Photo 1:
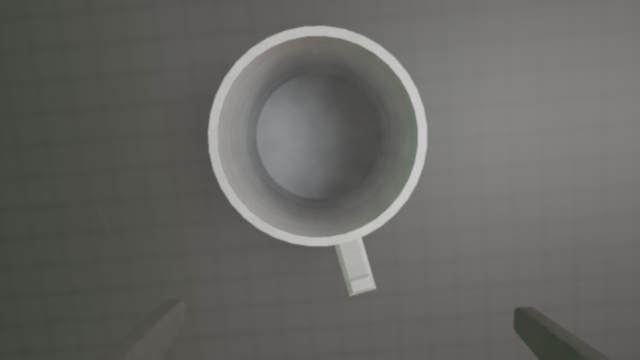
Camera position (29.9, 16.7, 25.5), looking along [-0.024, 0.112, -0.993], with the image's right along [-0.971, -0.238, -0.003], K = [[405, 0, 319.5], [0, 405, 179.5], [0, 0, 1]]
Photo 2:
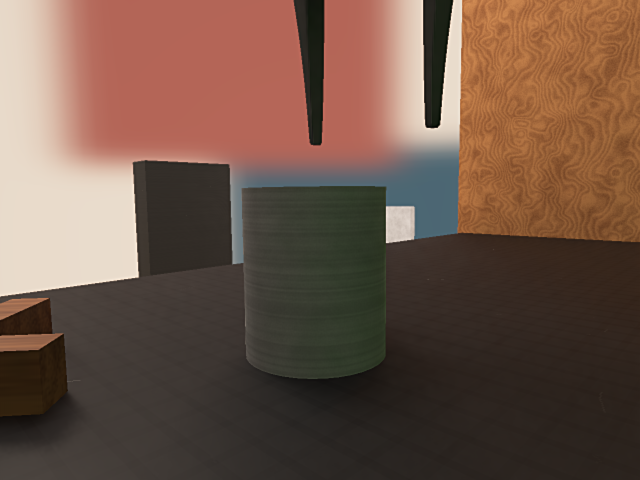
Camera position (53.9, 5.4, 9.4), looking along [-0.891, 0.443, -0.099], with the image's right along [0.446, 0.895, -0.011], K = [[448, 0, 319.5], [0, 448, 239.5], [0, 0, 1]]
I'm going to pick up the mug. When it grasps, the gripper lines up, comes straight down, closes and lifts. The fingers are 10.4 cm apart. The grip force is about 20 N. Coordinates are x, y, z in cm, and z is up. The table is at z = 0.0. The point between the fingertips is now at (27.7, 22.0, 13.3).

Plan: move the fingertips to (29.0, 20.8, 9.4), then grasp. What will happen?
It slips out as the fingers close.

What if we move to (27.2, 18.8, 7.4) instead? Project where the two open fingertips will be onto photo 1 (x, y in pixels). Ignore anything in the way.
(252, 191) and (483, 196)

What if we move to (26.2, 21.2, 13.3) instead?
(235, 300) and (566, 307)

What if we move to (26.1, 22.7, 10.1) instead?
(248, 302) and (510, 308)

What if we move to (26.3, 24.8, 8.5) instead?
(239, 330) and (474, 335)

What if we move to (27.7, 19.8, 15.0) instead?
(178, 262) and (569, 271)

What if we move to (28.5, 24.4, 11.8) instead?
(164, 350) and (454, 356)

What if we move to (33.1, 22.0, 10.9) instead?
(65, 249) and (345, 256)
